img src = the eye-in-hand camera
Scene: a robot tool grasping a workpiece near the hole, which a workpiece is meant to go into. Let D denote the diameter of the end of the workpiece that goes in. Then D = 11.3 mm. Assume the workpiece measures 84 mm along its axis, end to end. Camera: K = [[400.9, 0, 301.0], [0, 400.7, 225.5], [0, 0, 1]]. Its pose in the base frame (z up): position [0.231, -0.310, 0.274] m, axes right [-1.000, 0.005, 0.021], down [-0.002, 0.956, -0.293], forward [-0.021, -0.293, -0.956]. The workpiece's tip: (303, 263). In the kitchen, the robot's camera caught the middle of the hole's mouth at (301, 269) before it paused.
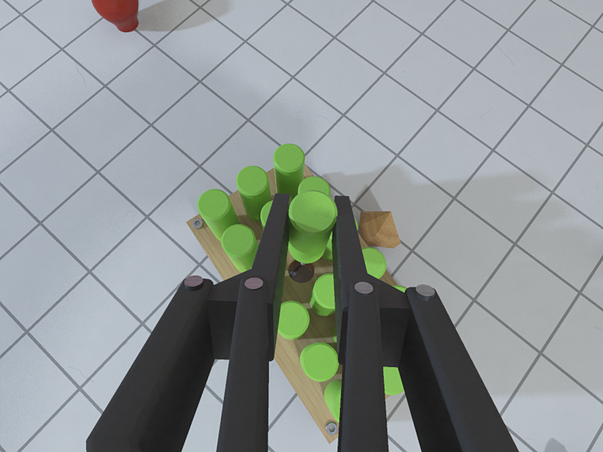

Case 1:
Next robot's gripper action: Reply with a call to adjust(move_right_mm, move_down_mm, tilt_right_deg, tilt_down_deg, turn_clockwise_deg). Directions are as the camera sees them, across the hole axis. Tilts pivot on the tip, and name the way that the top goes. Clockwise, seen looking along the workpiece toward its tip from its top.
adjust(-0.4, -0.8, -1, 0, 0)
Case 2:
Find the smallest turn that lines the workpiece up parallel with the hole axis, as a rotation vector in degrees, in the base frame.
[0, 1, 0]
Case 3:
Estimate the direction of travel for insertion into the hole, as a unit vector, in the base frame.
[0.00, 0.00, -1.00]
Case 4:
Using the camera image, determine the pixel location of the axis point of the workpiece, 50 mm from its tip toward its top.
(308, 238)
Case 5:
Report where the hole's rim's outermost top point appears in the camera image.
(301, 256)
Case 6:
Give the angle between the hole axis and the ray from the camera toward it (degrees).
11 degrees
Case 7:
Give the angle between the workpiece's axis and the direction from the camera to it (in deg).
12 degrees
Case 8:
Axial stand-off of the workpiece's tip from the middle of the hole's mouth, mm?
Unclear from nearly end-on: probably 14 to 39 mm. A look from the side would settle it.
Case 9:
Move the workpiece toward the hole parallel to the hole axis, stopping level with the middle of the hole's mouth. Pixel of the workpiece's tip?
(302, 270)
